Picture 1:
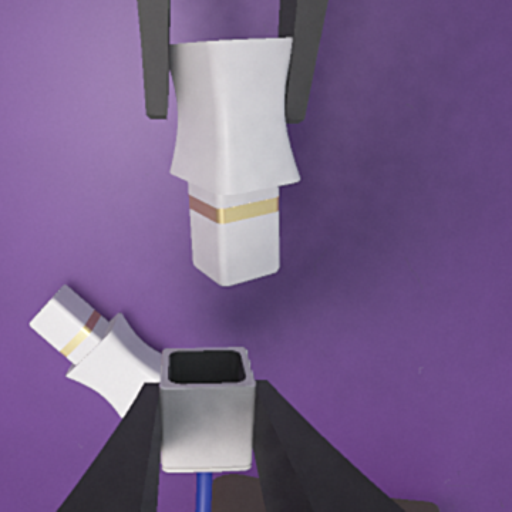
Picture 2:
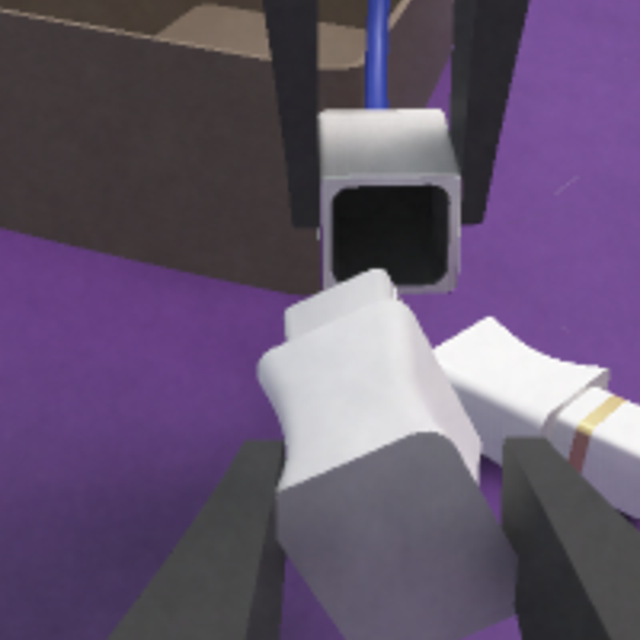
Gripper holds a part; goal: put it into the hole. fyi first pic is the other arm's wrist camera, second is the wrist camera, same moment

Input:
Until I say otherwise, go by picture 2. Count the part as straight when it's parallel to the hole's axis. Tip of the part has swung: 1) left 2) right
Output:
1

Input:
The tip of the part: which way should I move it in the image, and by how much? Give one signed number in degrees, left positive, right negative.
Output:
-4°

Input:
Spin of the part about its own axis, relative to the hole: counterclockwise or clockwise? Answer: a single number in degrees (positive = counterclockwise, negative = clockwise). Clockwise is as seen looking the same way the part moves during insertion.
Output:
25

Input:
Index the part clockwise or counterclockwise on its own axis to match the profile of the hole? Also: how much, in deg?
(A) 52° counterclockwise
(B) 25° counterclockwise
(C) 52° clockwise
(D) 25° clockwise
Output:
D

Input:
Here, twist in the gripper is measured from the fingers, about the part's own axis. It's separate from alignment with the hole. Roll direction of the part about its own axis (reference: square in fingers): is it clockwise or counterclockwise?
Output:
counterclockwise

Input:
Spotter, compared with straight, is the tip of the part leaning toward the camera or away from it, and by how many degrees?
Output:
Away from the camera, 7°

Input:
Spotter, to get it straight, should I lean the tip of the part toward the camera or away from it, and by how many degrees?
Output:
Toward the camera, 7°

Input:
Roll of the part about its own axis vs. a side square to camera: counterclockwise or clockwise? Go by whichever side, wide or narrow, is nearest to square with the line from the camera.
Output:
counterclockwise

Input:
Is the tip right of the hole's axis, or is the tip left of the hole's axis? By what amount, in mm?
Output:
7.3 mm left

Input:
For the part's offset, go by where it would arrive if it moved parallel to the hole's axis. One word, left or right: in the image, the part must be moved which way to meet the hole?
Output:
right
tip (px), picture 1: (235, 268)
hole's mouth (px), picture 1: (206, 366)
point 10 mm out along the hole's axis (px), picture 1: (206, 332)
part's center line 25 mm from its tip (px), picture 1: (231, 171)
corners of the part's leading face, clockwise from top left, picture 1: (192, 264), (246, 251), (279, 270), (223, 287)
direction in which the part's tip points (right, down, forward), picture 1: [0.07, 0.97, 0.23]
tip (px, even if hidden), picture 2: (354, 330)
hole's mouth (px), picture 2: (390, 237)
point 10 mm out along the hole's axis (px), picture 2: (394, 268)
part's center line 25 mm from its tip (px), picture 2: (373, 416)
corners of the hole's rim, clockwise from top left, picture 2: (333, 189), (448, 186), (444, 282), (334, 286)
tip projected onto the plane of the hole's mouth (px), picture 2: (347, 239)
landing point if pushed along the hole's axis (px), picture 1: (233, 365)

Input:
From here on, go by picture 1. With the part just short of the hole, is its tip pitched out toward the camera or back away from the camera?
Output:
Back away from the camera

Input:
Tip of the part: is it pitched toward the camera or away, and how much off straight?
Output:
Away, 7°

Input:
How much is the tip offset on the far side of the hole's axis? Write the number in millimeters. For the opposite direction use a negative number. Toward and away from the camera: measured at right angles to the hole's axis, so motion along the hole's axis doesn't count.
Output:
0.7

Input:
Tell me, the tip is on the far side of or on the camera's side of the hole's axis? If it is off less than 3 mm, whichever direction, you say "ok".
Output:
ok
